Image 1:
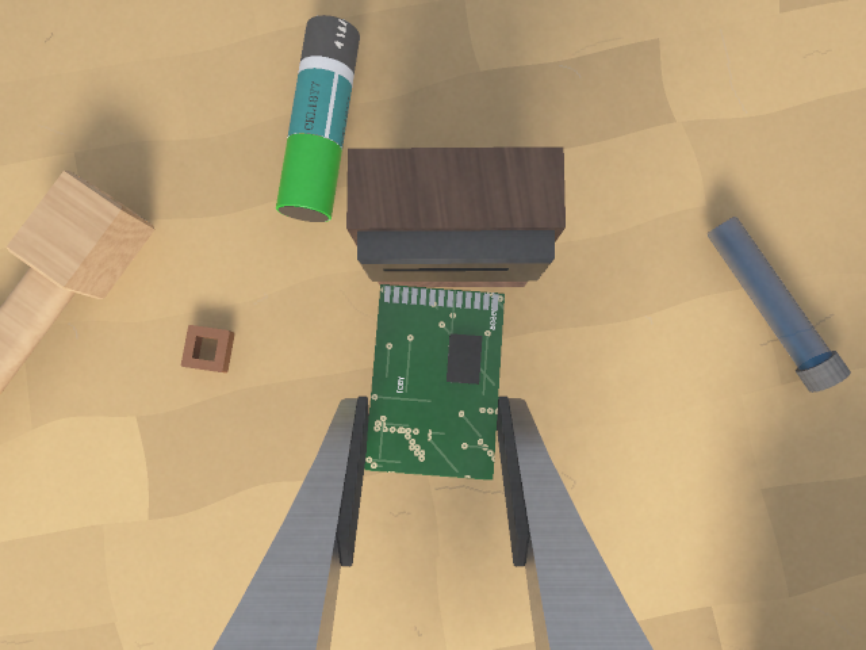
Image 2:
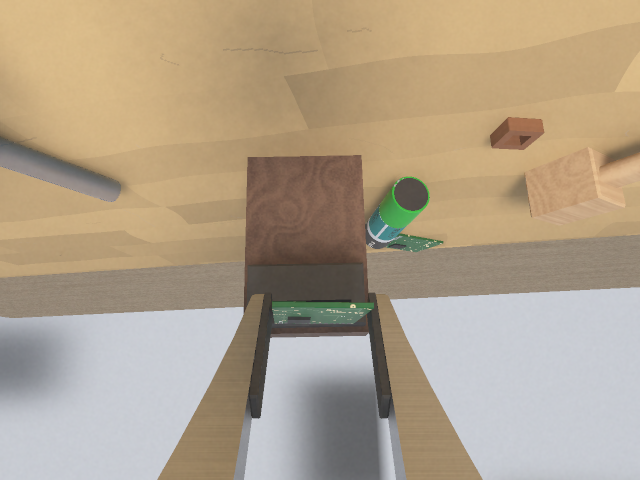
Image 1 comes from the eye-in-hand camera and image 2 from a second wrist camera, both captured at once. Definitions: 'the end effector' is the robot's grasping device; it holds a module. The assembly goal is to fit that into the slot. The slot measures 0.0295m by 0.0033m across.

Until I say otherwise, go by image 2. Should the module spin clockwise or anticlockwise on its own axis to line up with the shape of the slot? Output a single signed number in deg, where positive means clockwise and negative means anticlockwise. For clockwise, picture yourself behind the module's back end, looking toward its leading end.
-1
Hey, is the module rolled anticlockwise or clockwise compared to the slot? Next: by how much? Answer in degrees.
Clockwise, 1°
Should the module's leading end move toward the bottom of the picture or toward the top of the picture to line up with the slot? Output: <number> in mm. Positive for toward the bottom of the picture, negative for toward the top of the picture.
-7
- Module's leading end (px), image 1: (442, 289)
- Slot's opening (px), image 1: (445, 269)
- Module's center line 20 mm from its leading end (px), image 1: (435, 378)
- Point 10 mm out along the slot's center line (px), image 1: (445, 311)
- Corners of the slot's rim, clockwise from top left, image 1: (382, 268), (509, 268), (507, 270), (383, 271)
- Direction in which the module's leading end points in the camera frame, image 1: [0.08, -0.99, 0.11]
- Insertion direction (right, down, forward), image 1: [0.00, -0.99, 0.12]
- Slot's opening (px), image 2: (311, 304)
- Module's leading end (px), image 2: (313, 321)
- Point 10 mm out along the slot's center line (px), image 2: (311, 300)
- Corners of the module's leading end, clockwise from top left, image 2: (274, 319), (352, 319), (352, 324), (274, 323)
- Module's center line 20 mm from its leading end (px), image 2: (317, 314)
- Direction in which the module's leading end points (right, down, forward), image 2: [-0.08, 0.28, 0.96]
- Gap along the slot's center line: 6 mm
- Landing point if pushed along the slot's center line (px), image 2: (314, 323)
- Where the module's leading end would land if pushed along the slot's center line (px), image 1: (442, 263)
